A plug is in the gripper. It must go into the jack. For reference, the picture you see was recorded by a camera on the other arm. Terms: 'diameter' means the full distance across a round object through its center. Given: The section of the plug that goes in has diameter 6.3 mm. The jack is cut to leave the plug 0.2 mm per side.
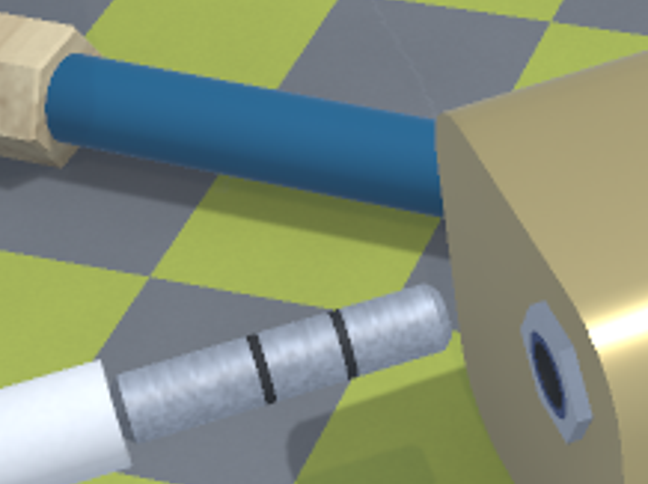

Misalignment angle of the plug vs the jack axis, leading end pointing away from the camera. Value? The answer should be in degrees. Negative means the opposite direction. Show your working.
If it were straight, the plug would be seen about 79° from end-on
It's seen about 83° from end-on
Its tail end leans 83 - 79 = 4° farther from the camera, so its leading end points closer to the camera
So: -4
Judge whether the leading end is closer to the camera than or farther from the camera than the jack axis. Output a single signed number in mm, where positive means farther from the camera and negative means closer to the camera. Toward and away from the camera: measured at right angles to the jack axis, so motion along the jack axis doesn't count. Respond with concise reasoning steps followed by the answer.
Leading end at (444, 313), jack at (548, 375)
Gap along the axis ≈ 9.6 mm
Pushed straight in, it lands at (543, 281)
Its miss has a component of 25.0 px closer to the camera
Scale that way ≈ 2.52 px/mm
Offset = 25.0 / 2.52 = 9.9 mm
So: -9.9
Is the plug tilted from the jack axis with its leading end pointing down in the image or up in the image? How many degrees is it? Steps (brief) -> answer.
Leading end at (444, 313)
30 mm back along its center line: (116, 412)
If it were straight, that would be at (119, 422)
The difference has a component of 10.3 px up in the image
At about 11.49 px/mm, that's 10.3 / 11.49 = 0.9 mm
Its tail end leans asin(0.9 / 30) = 2° that way, so its leading end points down in the image
So: Down, 2 degrees
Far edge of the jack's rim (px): (540, 377)
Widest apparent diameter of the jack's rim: 71 px
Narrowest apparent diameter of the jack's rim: 16 px
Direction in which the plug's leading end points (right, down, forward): [0.93, -0.28, 0.23]
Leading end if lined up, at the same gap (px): (454, 407)
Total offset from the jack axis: 13.1 mm
